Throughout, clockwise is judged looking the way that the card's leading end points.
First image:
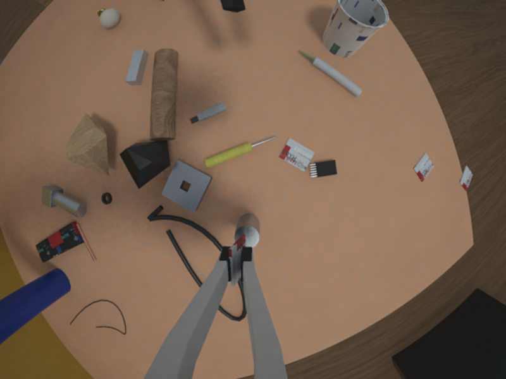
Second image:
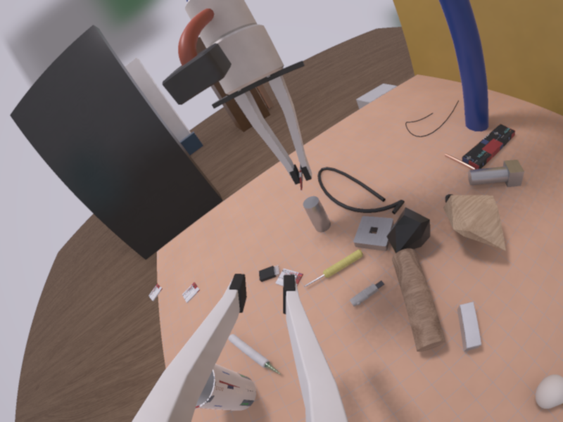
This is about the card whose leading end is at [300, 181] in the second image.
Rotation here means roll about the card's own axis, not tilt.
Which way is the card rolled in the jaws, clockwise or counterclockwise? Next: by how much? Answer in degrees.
counterclockwise, 19 deg
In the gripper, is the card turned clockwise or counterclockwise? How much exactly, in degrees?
counterclockwise, 19 deg
